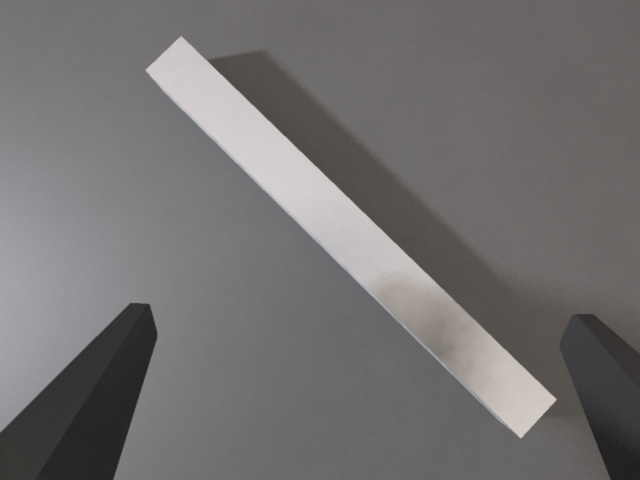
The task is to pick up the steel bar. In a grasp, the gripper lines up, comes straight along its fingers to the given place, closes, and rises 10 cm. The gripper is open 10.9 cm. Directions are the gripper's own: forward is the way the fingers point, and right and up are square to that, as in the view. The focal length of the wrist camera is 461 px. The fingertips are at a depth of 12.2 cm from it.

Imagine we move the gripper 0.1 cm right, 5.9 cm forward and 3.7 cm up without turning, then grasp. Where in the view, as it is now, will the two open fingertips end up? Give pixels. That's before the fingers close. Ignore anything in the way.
(192, 104) and (530, 111)

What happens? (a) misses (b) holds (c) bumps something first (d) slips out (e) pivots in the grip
a
